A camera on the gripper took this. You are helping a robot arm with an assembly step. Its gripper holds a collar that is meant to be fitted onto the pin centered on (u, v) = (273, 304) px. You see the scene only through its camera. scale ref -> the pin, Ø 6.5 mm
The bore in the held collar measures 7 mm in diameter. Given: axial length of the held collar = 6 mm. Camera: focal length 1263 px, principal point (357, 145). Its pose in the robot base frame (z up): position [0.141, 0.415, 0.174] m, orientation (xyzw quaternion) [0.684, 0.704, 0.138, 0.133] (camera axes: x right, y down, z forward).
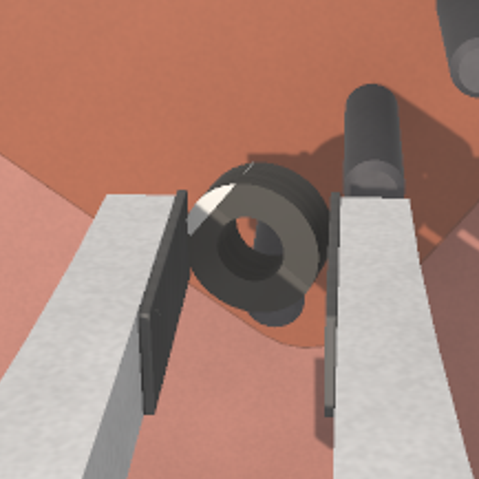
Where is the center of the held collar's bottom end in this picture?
(268, 224)

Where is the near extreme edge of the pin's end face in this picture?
(276, 285)

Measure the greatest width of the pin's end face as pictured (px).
45

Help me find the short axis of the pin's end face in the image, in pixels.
39

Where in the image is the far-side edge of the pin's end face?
(271, 324)

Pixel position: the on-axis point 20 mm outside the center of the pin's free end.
(261, 410)

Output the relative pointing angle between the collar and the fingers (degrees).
14

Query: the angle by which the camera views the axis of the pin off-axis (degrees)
29

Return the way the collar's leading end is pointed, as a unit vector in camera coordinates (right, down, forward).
[0.25, -0.36, 0.90]

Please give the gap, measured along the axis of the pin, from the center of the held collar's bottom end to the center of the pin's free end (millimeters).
1.8

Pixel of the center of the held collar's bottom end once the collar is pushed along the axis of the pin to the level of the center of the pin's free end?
(269, 217)

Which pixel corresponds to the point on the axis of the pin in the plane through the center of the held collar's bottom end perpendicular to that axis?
(272, 313)

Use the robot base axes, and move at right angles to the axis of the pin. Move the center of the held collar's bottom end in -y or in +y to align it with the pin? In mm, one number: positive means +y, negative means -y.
0.5

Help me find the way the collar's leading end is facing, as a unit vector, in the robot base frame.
[0.00, 0.25, -0.97]

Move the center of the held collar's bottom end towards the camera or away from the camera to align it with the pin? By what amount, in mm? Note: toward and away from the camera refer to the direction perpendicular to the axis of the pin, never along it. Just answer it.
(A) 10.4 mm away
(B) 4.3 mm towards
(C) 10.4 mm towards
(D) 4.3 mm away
A

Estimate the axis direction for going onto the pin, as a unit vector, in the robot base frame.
[0.00, 0.00, -1.00]

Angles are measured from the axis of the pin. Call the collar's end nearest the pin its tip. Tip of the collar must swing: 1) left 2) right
1

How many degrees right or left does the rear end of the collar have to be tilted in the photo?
14° right.

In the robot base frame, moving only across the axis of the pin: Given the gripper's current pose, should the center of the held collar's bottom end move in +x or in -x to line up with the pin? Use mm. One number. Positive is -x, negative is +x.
-10.5

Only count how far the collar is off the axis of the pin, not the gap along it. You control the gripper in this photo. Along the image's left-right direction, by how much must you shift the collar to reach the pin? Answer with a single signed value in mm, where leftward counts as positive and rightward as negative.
-1.7 mm

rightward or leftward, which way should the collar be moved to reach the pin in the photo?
rightward

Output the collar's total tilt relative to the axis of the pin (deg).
14
